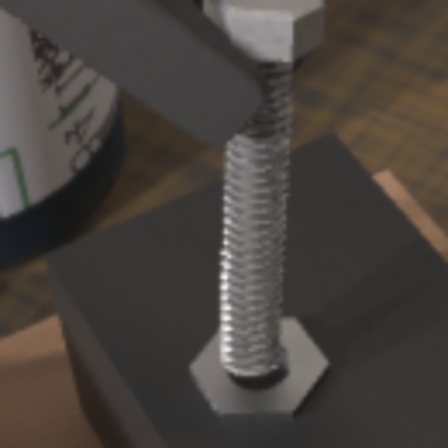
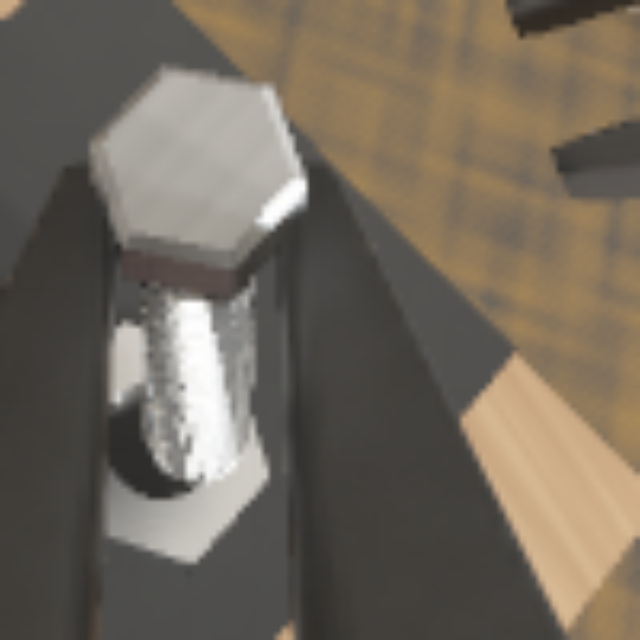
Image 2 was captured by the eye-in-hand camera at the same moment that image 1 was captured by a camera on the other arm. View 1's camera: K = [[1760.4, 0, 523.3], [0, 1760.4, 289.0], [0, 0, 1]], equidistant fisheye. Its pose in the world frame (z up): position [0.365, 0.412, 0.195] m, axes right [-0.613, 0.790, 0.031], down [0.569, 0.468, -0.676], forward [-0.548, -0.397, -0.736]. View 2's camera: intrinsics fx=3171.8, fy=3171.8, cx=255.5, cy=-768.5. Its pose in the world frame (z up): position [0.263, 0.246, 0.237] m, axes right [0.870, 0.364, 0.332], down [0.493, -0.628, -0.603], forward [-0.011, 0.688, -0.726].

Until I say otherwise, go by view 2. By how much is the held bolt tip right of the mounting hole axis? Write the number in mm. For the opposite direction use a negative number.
1.6
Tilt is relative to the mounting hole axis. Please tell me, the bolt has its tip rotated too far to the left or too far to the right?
Too far to the right.
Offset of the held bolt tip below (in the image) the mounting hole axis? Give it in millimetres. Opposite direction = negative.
0.2
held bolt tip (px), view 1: [249, 361]
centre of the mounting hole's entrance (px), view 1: [259, 365]
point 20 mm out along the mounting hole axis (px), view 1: [241, 224]
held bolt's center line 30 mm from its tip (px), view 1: [260, 79]
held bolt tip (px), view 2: [197, 432]
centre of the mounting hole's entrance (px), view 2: [157, 440]
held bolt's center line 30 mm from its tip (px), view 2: [197, 227]
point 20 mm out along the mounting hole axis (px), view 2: [274, 317]
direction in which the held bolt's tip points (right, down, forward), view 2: [-0.02, 0.63, 0.77]
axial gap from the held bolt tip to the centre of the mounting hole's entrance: 2.4 mm
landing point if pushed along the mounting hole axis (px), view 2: [184, 446]
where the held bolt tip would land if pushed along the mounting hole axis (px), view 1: [251, 376]
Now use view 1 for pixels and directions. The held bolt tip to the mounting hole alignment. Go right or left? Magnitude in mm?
right, 0.9 mm
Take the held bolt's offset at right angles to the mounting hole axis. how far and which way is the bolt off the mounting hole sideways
0.9 mm left
